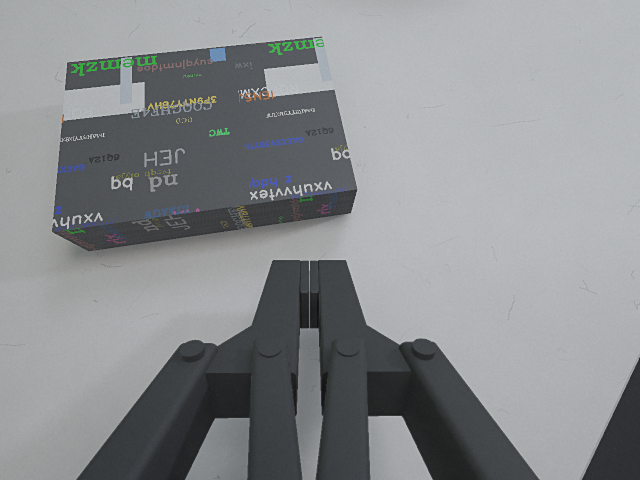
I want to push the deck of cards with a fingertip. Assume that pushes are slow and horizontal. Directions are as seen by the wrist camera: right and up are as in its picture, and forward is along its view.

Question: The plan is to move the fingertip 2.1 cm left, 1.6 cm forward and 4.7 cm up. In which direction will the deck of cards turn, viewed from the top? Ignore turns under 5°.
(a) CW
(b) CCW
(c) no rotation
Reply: b

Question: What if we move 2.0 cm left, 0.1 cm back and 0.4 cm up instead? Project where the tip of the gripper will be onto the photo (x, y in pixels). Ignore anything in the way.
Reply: (242, 266)

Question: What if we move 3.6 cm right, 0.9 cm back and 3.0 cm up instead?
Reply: (436, 175)
